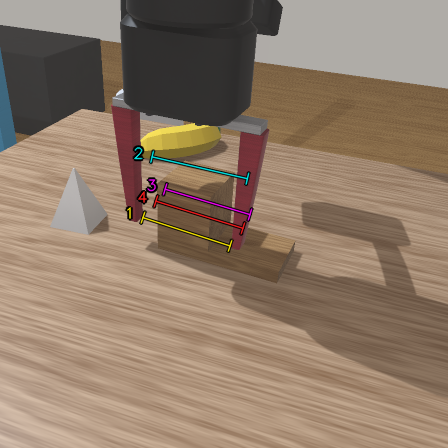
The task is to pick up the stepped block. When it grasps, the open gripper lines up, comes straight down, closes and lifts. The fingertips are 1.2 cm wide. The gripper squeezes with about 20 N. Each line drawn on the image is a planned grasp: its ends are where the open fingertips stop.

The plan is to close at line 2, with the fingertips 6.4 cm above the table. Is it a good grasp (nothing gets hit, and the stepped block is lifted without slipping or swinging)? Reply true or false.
false

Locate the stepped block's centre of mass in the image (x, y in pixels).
[206, 218]
